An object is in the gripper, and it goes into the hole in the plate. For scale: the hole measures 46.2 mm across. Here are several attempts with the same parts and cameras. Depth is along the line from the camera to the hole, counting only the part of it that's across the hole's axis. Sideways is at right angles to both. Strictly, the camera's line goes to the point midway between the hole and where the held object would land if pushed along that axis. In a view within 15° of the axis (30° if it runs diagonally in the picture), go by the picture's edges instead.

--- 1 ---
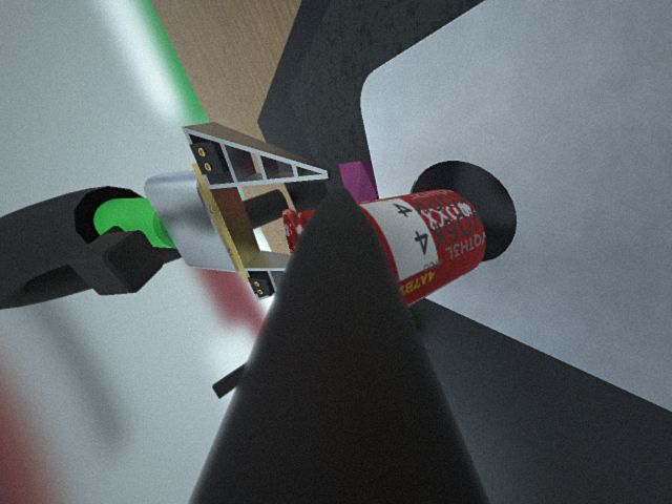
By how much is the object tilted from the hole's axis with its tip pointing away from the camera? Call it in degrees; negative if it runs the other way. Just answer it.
-6

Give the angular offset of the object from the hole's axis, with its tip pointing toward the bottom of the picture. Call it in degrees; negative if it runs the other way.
12

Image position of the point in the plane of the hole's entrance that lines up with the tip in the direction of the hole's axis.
(465, 218)

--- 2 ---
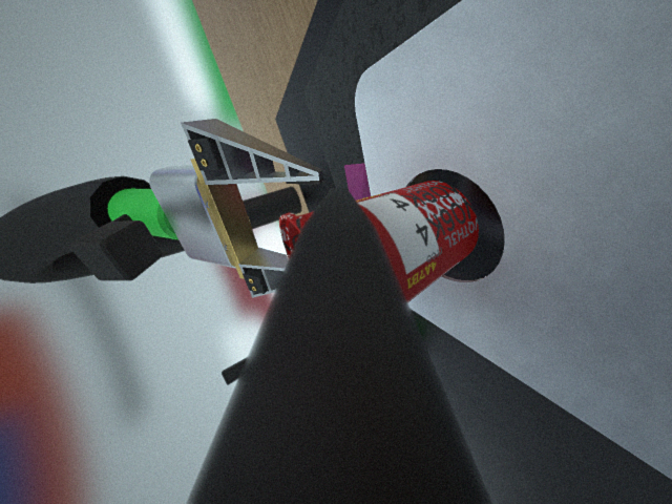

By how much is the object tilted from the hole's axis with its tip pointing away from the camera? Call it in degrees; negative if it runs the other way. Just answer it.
0

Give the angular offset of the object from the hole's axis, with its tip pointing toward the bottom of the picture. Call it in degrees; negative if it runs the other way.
0

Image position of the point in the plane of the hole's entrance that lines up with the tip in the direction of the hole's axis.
(437, 222)

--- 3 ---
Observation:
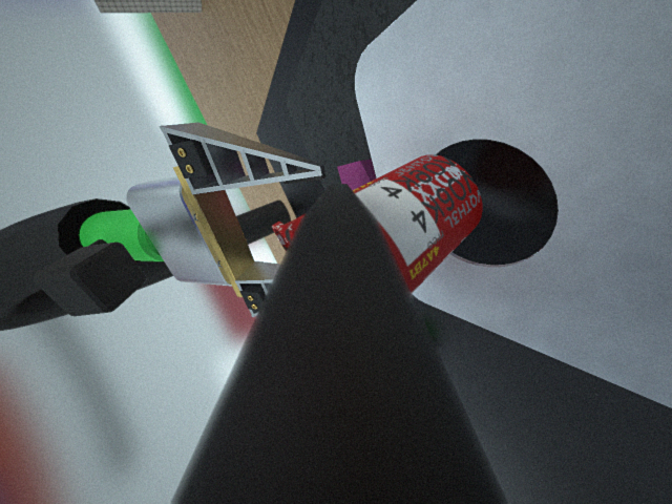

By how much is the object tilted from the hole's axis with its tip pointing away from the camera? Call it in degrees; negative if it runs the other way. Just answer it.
-11

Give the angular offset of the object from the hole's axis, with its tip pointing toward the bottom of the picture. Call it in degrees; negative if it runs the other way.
-4

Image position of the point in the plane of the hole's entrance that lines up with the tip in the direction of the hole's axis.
(443, 194)
